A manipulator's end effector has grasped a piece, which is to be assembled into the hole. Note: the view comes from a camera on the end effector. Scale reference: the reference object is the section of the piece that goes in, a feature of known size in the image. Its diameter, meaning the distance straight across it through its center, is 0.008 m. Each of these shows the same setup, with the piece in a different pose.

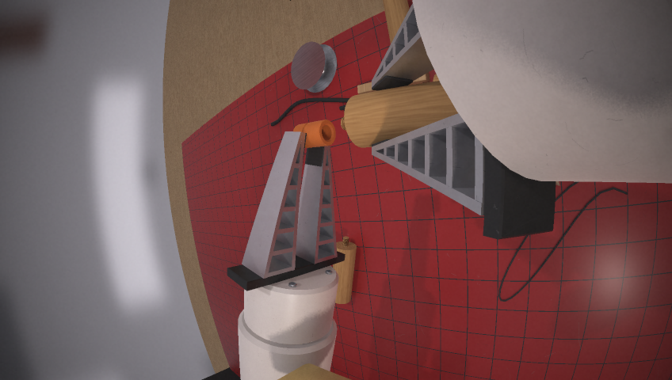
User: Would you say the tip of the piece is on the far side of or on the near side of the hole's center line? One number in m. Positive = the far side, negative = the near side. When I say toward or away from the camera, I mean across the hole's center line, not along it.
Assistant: 0.002
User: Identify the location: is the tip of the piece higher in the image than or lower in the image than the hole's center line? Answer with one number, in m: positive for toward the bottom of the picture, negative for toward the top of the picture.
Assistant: -0.004
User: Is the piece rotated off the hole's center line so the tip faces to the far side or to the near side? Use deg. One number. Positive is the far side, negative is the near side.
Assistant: 2

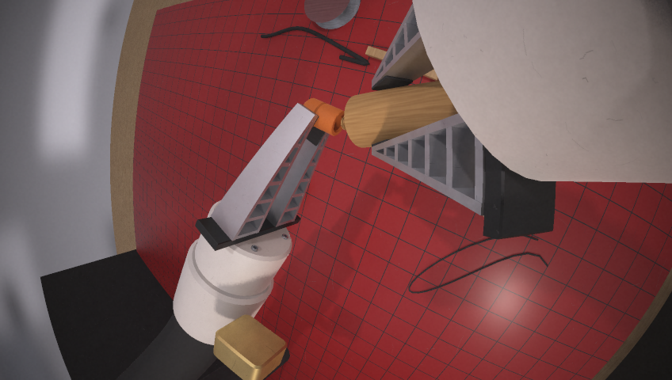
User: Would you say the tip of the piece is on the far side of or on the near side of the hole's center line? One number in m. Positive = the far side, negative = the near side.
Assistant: 0.001
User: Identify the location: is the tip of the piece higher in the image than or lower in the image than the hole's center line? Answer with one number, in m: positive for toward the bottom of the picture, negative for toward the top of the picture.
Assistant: -0.001
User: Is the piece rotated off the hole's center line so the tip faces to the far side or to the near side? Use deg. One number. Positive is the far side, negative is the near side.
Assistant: 19

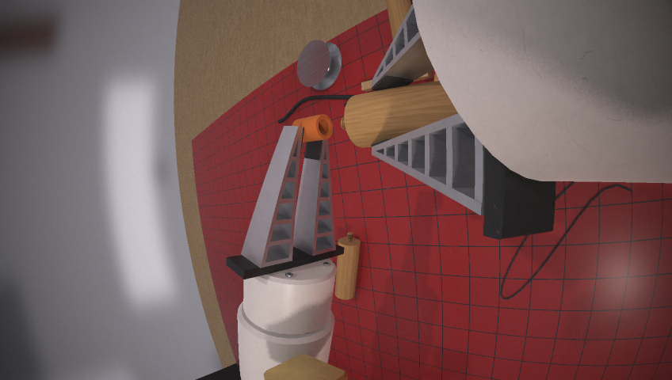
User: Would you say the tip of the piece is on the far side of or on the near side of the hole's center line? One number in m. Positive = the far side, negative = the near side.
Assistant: 0.000
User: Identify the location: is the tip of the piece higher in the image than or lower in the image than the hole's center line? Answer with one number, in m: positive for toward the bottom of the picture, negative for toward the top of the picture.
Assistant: 0.000
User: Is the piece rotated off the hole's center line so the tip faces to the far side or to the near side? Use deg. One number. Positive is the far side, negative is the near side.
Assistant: 0
